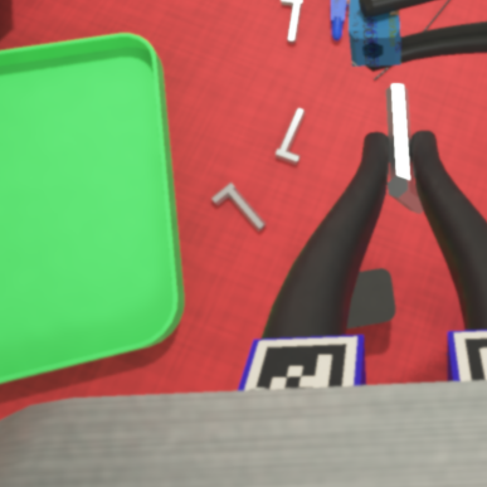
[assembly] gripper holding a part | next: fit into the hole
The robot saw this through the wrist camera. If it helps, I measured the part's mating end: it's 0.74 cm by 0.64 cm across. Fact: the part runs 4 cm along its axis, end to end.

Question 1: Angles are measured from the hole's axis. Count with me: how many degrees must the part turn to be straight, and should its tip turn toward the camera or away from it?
12 degrees, away from the camera.
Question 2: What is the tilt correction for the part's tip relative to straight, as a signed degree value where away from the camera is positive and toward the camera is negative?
+12°
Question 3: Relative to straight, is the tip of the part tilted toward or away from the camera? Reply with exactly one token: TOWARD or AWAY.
TOWARD
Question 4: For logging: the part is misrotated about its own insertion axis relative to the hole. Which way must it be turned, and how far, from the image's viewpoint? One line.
clockwise 24 degrees
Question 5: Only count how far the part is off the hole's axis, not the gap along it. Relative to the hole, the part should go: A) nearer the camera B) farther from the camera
A
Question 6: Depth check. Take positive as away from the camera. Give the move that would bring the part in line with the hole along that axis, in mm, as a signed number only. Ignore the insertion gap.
-10.5
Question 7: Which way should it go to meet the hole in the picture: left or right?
Left
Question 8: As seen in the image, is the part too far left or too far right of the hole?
Too far right
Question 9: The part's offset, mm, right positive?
7.6 mm
